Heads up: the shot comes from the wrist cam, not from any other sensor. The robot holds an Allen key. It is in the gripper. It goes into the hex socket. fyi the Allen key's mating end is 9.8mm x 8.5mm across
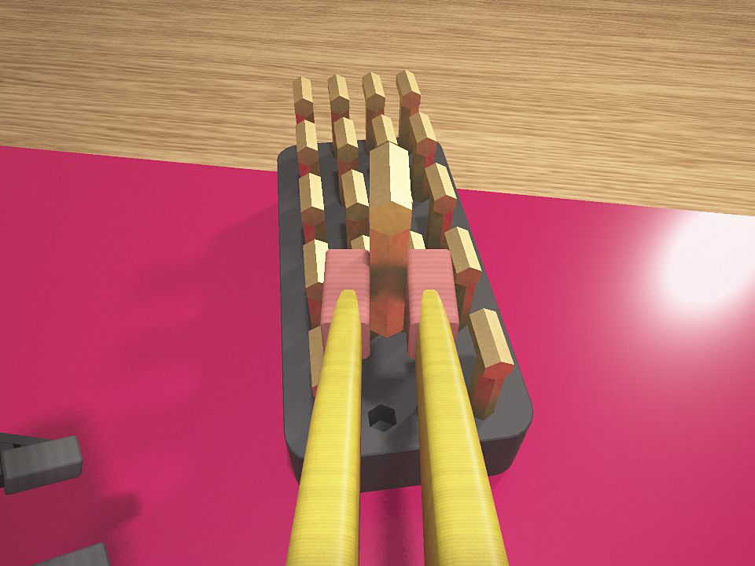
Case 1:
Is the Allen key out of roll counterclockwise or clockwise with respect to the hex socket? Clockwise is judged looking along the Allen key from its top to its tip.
clockwise
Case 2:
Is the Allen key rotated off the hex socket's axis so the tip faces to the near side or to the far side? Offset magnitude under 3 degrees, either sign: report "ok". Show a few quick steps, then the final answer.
If it were straight, the Allen key would be seen about 37° from end-on
It's seen about 37° from end-on
Its top leans 37 - 37 = 0°
Answer: ok
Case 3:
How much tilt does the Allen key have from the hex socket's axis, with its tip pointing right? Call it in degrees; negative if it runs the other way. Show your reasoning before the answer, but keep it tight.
Tip at [386, 323]
30 mm back along its center line: [388, 243]
If it were straight, that would be at [388, 243]
The difference has a component of 0.0 px right
At about 4.48 px/mm, that's 0.0 / 4.48 = 0.0 mm
Its top leans asin(0.0 / 30) = 0° that way
Answer: 0
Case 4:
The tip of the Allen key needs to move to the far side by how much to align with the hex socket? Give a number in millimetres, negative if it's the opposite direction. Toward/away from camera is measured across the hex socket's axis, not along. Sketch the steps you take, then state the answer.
Tip at [386, 323], hex socket at [382, 417]
Gap along the axis ≈ 50.5 mm
Pushed straight in, it lands at [383, 414]
Its miss has a component of 3.0 px to the far side
Scale that way ≈ 2.74 px/mm
Offset = 3.0 / 2.74 = 1.1 mm
Answer: -1.1
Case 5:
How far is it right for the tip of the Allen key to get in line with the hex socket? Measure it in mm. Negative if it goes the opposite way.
-0.6
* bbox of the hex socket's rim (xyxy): [367, 404, 396, 431]
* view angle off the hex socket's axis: 27 degrees
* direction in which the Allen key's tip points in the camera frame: [0.00, 0.65, 0.76]
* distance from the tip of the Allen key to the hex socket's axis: 1.2 mm
